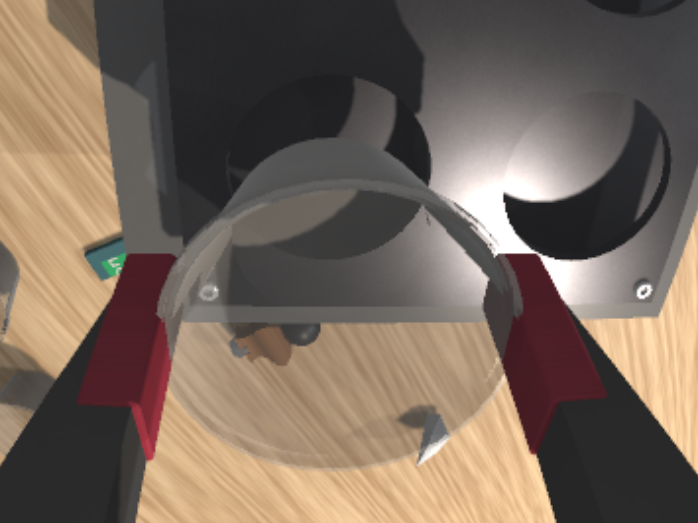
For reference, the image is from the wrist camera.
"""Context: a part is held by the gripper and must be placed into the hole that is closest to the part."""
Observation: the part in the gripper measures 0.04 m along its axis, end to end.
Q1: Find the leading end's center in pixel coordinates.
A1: [330, 234]
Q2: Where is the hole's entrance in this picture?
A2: [329, 173]
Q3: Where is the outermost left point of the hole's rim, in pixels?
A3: [228, 184]
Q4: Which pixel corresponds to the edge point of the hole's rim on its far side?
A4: [338, 259]
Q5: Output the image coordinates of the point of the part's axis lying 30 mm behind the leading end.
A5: [338, 317]
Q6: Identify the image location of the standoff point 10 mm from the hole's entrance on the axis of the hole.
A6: [331, 193]
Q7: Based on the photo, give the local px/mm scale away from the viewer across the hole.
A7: 3.8
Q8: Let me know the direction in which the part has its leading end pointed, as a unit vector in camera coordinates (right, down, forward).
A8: [0.00, -0.51, 0.86]
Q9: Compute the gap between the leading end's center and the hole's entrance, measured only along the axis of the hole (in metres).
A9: 0.0172 m
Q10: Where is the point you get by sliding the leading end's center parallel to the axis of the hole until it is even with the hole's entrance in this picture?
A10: [326, 197]
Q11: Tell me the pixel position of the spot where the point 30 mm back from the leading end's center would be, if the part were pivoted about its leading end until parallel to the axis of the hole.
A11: [337, 323]
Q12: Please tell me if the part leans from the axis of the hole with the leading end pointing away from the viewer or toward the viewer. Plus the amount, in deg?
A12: away, 2 deg
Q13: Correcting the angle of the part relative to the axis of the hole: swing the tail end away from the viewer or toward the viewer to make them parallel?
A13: away
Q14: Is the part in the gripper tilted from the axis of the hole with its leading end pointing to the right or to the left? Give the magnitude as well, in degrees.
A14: 0 deg
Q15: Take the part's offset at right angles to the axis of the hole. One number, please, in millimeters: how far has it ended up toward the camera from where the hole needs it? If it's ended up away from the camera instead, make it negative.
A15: -6.2 mm
